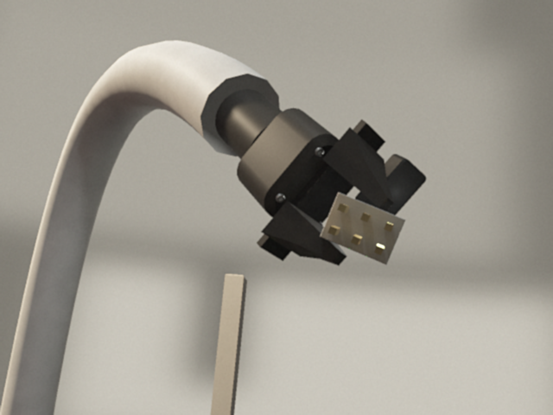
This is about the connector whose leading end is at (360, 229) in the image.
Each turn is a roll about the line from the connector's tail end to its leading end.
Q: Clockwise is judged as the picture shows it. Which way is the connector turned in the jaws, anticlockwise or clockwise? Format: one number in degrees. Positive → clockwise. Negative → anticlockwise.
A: -18
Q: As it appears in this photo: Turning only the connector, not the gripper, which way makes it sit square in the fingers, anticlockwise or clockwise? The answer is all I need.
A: Clockwise
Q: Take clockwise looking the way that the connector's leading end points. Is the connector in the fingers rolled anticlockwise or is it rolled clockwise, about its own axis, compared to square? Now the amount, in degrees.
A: Clockwise, 18 degrees
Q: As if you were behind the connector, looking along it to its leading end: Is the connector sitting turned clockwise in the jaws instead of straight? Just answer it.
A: Yes
